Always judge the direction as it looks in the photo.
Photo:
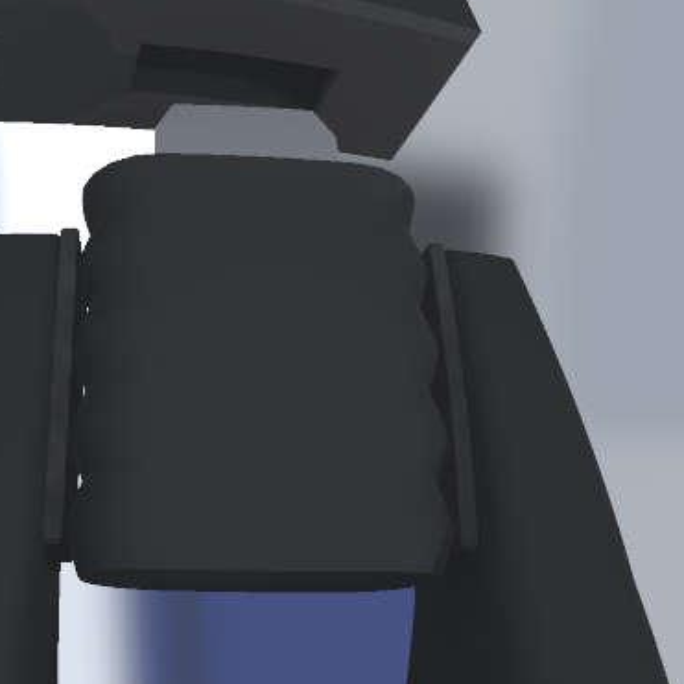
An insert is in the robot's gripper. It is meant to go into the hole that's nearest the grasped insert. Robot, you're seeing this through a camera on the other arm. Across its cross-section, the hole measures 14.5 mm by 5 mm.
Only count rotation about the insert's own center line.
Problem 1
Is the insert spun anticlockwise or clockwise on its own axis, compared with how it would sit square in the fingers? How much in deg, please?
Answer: 0°
